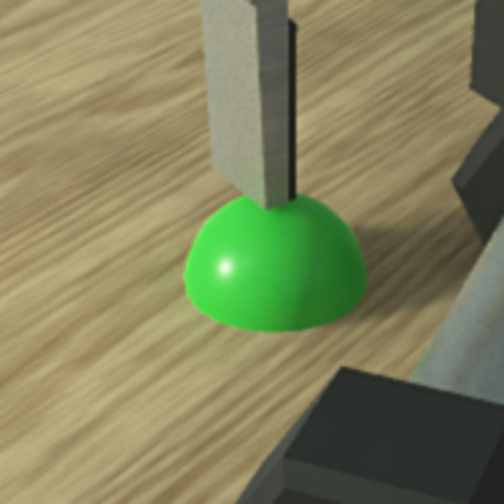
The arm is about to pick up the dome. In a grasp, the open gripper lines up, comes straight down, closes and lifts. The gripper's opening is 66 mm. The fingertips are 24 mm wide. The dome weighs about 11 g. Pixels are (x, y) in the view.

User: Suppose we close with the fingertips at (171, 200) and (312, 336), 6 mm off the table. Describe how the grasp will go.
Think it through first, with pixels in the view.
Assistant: Way in: clear.
The fingers overlap it by 15 mm from their tips.
Width at the pads: 39 mm
Once gripped, the pads press on it about 20° from head-on.
Weight: about 11 g
Center of mass: (275, 251), 8 mm horizontally from the middle of where it's gripped
The pads can hold that.
Answer: It's held firmly, and lifts cleanly.
